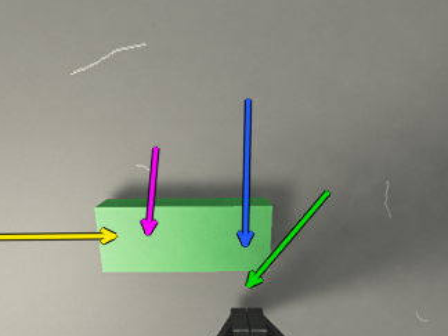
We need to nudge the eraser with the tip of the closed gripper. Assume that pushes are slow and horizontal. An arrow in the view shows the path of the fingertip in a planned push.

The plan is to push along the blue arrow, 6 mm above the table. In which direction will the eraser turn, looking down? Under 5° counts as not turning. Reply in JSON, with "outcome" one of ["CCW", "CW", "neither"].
{"outcome": "CW"}

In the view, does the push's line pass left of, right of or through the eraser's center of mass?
Right of it

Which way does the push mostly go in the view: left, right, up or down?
down

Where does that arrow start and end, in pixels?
From (248, 100) to (245, 244)
